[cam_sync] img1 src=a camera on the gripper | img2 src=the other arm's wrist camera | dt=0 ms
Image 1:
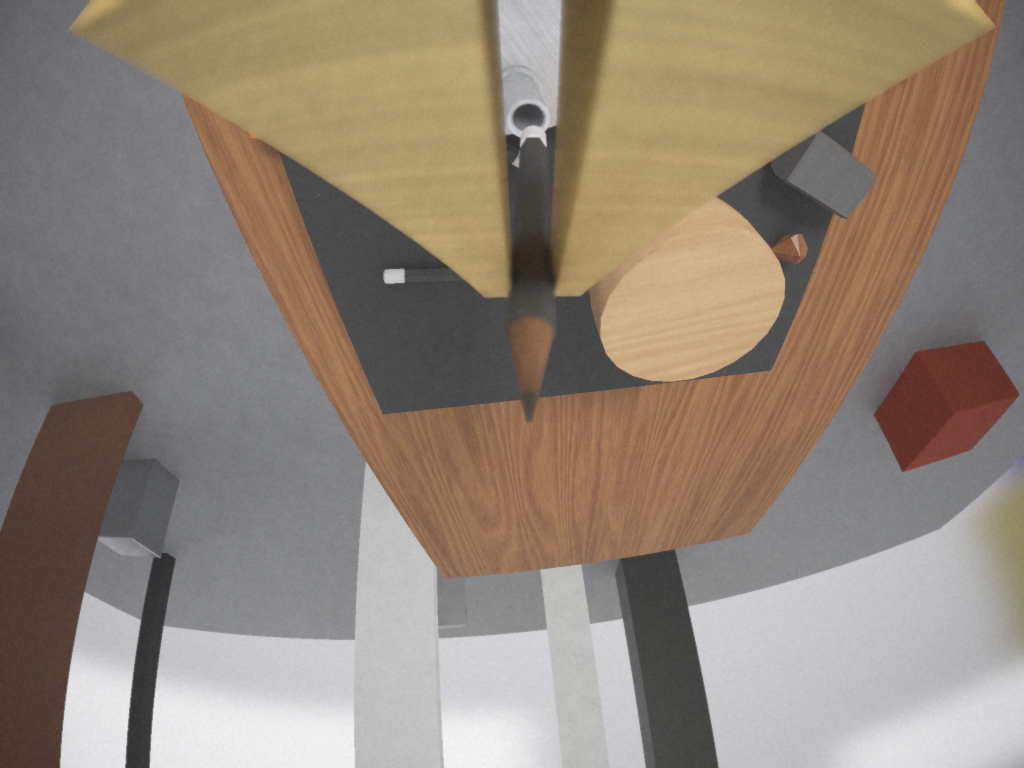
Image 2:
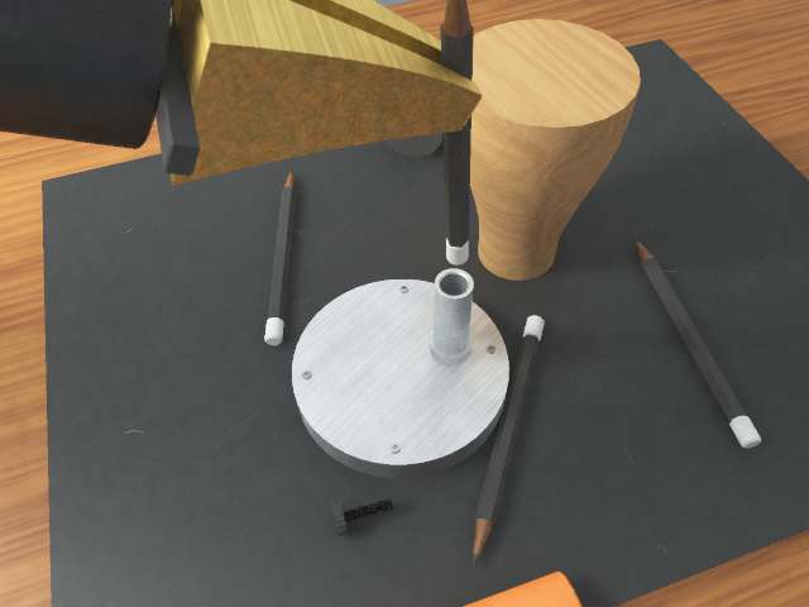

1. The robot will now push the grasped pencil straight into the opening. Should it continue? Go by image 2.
Not yet. Tilt the grasped pencil's back end 8° away from the camera, pivoting on its leading end. Then guide it straight in.

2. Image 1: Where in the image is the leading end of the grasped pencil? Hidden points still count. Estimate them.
(533, 136)

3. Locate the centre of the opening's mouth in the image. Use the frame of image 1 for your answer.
(528, 119)

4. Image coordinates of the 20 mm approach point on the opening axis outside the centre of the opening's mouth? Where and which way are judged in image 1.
(534, 136)

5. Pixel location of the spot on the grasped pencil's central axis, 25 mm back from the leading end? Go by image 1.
(533, 158)

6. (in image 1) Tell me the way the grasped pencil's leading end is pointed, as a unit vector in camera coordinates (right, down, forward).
[0.05, -0.71, 0.71]

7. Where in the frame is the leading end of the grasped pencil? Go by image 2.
(457, 257)

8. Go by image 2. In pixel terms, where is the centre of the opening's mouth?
(454, 283)

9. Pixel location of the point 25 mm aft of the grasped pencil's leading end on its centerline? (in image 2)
(457, 222)

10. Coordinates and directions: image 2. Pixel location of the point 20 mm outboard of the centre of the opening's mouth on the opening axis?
(455, 253)

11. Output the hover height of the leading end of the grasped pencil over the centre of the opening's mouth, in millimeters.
18

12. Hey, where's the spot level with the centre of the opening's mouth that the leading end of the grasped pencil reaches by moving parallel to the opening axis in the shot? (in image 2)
(455, 283)

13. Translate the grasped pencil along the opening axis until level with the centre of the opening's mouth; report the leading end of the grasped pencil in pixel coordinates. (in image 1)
(528, 120)

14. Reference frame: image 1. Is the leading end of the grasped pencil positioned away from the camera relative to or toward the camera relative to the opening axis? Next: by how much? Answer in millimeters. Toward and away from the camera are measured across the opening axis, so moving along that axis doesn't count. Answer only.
1 mm away
